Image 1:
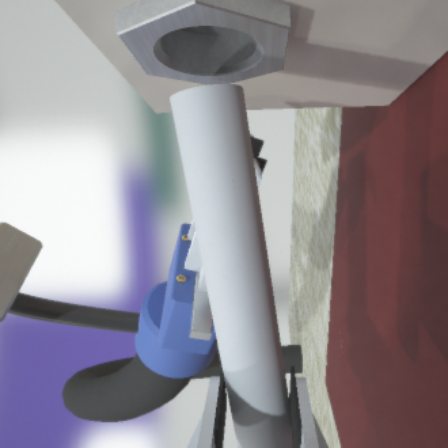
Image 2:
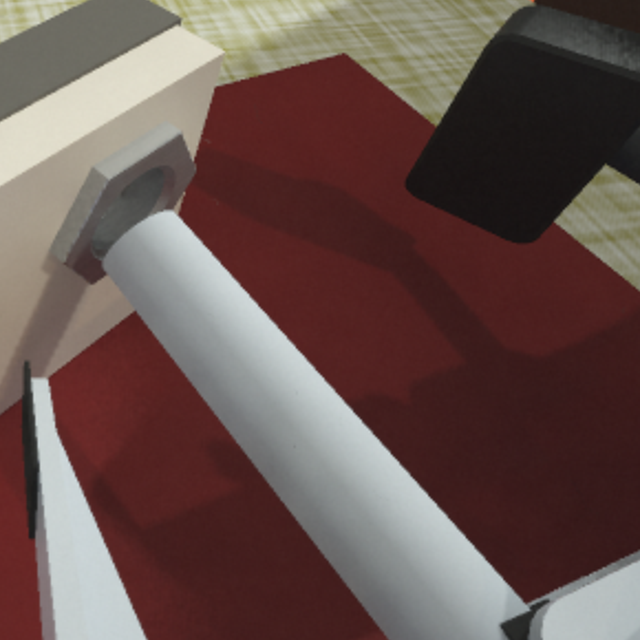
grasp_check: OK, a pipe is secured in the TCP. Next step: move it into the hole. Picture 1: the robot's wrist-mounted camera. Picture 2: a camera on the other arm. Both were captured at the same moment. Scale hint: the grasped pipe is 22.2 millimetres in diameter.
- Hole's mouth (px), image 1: x=209, y=54
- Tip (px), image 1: x=206, y=94
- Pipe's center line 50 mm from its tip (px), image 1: x=234, y=254
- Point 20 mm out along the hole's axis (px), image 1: x=212, y=128
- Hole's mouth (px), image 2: x=134, y=214
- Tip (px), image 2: x=139, y=241
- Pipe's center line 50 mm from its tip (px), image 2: x=288, y=420
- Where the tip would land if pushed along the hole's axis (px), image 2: x=115, y=222
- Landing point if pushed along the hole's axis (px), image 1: x=205, y=65
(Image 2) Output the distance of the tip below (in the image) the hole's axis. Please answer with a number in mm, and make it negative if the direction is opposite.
4.6
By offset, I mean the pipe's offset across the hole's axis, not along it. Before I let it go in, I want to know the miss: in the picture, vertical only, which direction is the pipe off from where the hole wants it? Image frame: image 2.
Down
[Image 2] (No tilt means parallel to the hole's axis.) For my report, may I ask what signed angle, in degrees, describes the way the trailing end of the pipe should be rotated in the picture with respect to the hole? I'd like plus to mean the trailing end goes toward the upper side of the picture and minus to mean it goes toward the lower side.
+10°
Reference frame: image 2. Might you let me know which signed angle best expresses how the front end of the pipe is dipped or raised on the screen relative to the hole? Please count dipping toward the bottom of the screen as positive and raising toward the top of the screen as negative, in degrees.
-10°
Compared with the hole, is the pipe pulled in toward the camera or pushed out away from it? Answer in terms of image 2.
Pulled in
